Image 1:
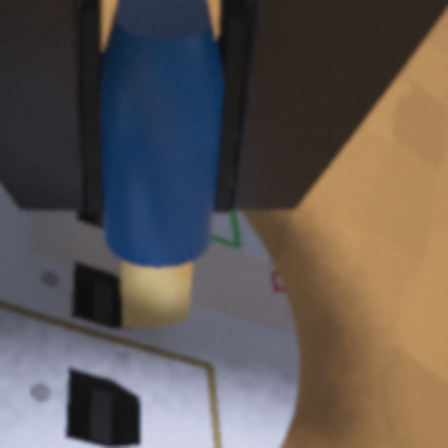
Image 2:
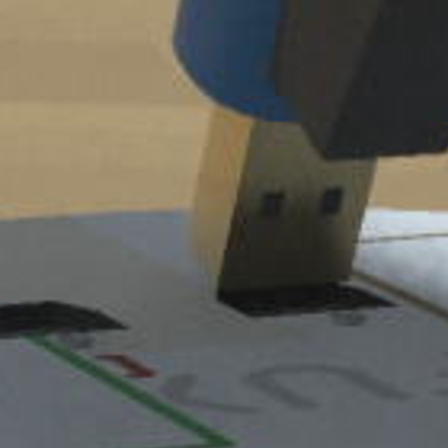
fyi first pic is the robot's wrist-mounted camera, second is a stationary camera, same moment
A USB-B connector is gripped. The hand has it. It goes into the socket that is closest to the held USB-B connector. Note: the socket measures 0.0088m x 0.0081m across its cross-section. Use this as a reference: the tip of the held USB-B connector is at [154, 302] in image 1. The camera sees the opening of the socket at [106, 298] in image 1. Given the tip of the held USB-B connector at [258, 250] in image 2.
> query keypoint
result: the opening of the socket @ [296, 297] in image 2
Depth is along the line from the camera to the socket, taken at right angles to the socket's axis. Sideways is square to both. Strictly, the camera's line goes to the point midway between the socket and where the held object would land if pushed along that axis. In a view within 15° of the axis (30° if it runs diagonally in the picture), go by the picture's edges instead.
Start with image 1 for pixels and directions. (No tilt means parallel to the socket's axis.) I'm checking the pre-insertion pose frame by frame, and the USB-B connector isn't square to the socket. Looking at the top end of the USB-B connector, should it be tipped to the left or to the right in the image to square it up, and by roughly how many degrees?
To the right, about 22.3°
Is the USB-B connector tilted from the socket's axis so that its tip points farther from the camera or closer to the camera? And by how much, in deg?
farther, 11.0°
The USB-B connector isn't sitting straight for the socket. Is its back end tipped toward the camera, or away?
Toward
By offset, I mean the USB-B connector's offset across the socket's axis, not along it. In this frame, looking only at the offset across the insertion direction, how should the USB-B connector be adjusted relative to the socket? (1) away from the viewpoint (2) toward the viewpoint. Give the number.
2
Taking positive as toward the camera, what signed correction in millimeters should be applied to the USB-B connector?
+2 mm
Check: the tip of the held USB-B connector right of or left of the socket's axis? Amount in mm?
right, 5 mm
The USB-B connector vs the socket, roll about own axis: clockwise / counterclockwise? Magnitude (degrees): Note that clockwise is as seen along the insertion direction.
clockwise, 0.3°
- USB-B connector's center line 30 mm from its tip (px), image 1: [161, 75]
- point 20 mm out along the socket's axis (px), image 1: [188, 170]
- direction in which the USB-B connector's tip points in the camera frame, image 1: [0.00, 0.82, 0.57]
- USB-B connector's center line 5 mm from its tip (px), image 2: [275, 175]
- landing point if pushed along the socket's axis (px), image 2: [258, 278]
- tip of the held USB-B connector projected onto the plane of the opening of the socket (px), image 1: [148, 311]
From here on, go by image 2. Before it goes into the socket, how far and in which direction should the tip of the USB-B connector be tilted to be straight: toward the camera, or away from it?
22.7° toward the camera
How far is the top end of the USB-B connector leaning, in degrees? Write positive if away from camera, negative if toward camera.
-22.7°
